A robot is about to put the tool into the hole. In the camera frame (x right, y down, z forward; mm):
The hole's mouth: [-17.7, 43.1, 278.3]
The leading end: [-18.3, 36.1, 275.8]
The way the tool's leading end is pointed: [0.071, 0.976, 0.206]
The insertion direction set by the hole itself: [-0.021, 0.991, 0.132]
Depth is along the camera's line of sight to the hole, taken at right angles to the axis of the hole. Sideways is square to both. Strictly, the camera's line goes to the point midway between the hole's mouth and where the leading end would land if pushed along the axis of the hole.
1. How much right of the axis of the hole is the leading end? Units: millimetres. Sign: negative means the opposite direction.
-0.8
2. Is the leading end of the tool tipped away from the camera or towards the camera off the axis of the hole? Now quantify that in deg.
4 deg away
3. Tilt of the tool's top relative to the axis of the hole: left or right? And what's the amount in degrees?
6 deg left
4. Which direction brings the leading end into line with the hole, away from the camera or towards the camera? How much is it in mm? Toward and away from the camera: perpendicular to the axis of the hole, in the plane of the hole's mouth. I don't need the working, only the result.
1.4 mm away
